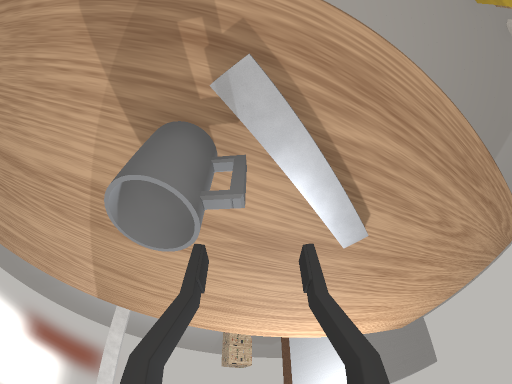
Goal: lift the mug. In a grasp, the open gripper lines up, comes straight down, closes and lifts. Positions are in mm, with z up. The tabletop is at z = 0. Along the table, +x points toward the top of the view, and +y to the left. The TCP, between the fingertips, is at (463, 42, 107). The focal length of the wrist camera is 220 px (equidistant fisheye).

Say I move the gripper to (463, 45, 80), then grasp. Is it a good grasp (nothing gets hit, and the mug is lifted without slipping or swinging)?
No
